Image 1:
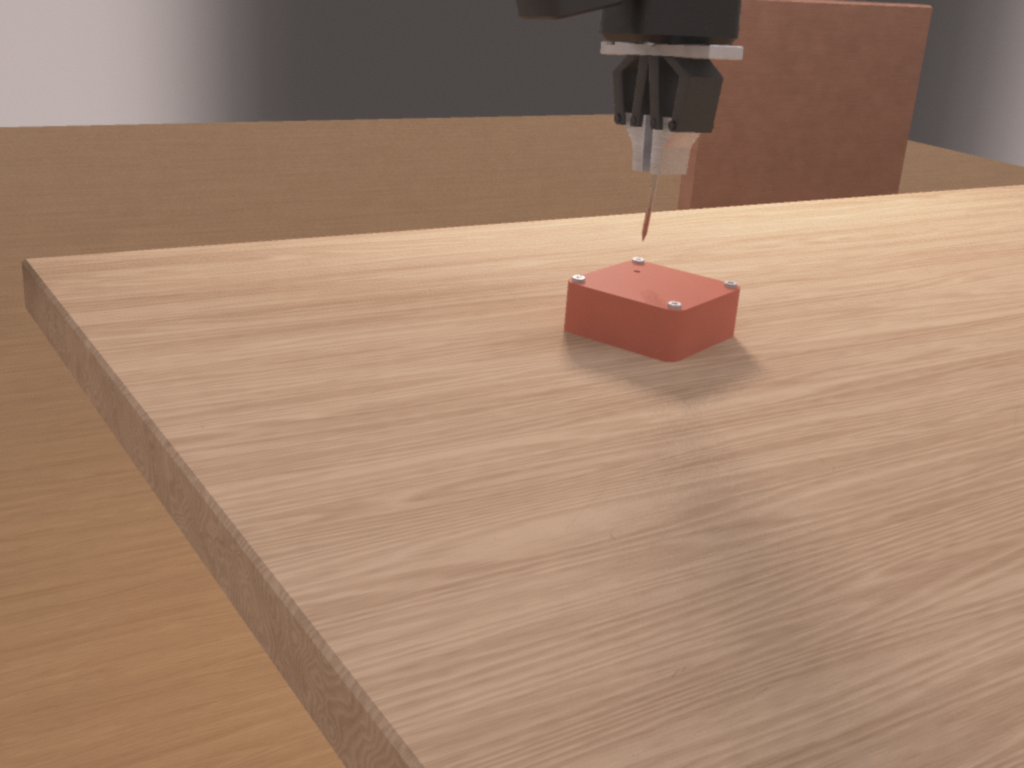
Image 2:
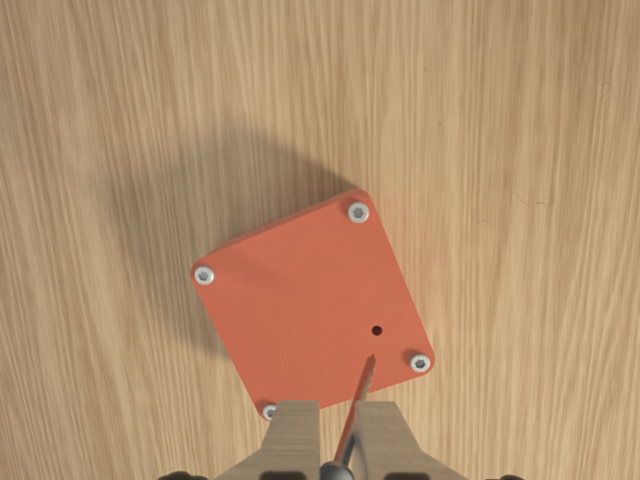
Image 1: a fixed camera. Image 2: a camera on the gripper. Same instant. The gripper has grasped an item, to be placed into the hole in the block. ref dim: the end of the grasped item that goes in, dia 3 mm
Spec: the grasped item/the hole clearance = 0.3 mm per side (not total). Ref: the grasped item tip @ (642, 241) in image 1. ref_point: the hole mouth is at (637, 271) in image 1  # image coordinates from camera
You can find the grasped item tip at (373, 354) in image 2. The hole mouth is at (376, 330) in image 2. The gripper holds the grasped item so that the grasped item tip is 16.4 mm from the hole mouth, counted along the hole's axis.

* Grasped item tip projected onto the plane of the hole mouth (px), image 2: (371, 330)
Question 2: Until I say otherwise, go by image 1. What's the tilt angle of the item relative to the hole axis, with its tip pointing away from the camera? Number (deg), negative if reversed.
9
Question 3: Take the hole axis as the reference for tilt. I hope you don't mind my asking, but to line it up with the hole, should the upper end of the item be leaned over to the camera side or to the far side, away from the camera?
Far side
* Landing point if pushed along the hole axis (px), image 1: (639, 272)
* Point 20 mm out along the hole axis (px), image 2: (380, 361)
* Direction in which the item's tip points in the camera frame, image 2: [0.26, -0.18, 0.95]
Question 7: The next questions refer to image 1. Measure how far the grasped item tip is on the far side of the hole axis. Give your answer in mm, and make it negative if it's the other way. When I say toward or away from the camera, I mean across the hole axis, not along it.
-2
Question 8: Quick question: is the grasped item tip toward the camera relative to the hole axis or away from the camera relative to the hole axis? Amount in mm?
Toward, 2 mm
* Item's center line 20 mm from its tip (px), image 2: (362, 390)
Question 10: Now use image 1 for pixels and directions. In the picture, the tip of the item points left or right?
left
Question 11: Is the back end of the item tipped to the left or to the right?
right
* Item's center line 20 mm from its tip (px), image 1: (650, 204)
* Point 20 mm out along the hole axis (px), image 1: (641, 233)
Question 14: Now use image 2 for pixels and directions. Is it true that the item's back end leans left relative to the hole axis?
Yes
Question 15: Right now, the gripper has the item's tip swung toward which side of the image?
Right
